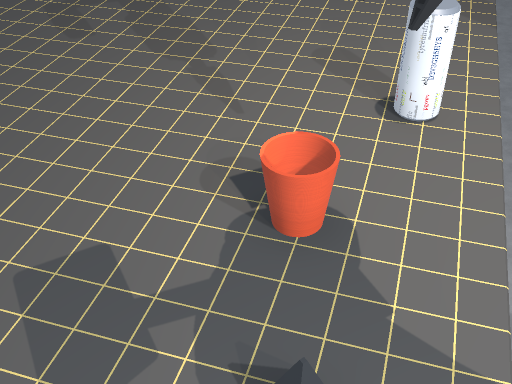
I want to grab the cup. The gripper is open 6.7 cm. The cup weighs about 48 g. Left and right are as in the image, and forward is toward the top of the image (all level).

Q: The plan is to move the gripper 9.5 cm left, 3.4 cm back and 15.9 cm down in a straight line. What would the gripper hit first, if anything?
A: The cup
